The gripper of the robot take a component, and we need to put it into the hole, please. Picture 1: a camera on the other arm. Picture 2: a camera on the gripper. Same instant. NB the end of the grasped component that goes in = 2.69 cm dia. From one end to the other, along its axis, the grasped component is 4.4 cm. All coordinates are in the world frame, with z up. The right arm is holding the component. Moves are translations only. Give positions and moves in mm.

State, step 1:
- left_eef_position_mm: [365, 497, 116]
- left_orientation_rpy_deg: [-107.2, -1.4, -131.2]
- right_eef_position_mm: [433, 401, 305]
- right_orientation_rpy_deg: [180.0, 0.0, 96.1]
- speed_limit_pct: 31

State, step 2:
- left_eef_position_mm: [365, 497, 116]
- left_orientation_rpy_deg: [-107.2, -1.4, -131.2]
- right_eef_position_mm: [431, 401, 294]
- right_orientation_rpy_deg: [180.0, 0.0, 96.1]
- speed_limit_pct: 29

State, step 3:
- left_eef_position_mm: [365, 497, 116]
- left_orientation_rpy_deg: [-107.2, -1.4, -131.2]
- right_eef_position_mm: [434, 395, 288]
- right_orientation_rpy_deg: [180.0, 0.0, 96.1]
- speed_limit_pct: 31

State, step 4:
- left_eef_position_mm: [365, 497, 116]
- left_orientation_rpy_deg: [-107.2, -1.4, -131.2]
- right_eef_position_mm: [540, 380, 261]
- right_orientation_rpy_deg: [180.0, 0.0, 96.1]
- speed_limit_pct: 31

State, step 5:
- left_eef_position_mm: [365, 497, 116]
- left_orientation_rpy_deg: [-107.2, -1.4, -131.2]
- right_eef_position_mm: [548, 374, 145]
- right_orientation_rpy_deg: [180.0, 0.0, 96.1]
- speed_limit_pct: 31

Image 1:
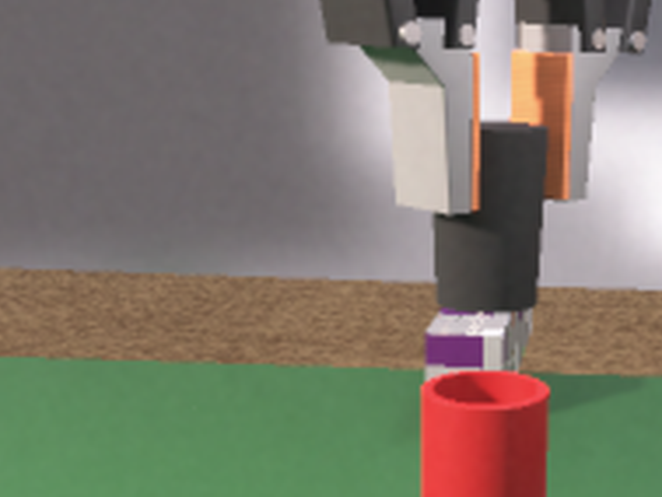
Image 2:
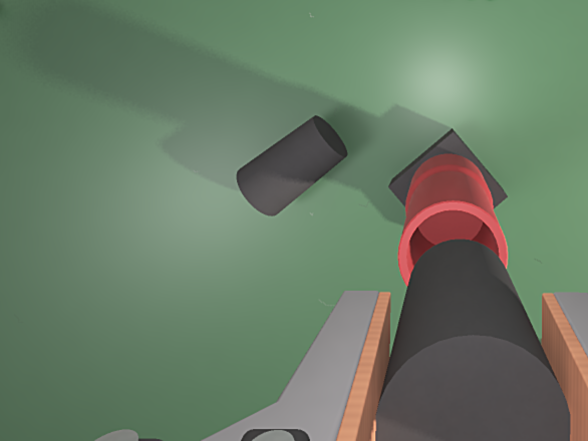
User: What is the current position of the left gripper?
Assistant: [365, 497, 116]
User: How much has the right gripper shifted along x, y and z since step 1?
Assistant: [115, -27, -160]
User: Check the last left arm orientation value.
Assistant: [-107.2, -1.4, -131.2]
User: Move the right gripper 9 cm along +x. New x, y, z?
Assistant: [638, 374, 145]
